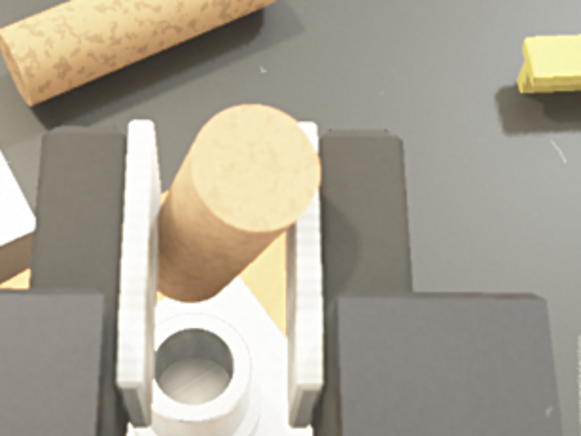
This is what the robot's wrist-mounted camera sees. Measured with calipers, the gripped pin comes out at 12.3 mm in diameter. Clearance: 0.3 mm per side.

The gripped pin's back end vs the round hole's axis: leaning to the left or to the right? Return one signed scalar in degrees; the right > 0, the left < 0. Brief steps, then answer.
Lower end at (189, 256)
30 mm back along its center line: (238, 190)
If it were straight, that would be at (183, 122)
The difference has a component of 51.5 px to the right
At about 9.9 px/mm, that's 51.5 / 9.9 = 5.2 mm
Its back end leans asin(5.2 / 30) = 10° that way, so its lower end points to the left
Final answer: 10
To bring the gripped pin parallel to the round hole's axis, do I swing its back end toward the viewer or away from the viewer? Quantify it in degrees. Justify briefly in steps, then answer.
Lower end at (189, 256)
30 mm back along its center line: (238, 190)
If it were straight, that would be at (183, 122)
The difference has a component of 62.8 px toward the viewer
At about 8.39 px/mm, that's 62.8 / 8.39 = 7.5 mm
Its back end leans asin(7.5 / 30) = 14° that way, so its lower end points away from the viewer
Final answer: 14 degrees away
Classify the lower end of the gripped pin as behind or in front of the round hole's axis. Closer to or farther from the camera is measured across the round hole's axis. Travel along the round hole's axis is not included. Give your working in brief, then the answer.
Lower end at (189, 256), round hole at (193, 365)
Gap along the axis ≈ 35.8 mm
Pushed straight in, it lands at (193, 360)
Its miss has a component of 5.1 px away from the viewer
Scale that way ≈ 6.06 px/mm
Offset = 5.1 / 6.06 = 0.8 mm
Final answer: Behind
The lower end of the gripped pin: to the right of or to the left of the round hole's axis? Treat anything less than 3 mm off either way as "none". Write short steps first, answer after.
Lower end at (189, 256), round hole at (193, 365)
Gap along the axis ≈ 35.8 mm
Pushed straight in, it lands at (193, 360)
Its miss has a component of 0.4 px to the right
Scale that way ≈ 6.44 px/mm
Offset = 0.4 / 6.44 = 0.1 mm
Final answer: none
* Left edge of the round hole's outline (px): (151, 367)
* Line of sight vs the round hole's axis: 21 degrees
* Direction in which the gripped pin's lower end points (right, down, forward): [-0.21, 0.26, 0.94]
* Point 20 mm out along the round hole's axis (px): (191, 313)
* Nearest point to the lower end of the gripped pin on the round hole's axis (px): (189, 262)
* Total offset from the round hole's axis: 0.8 mm
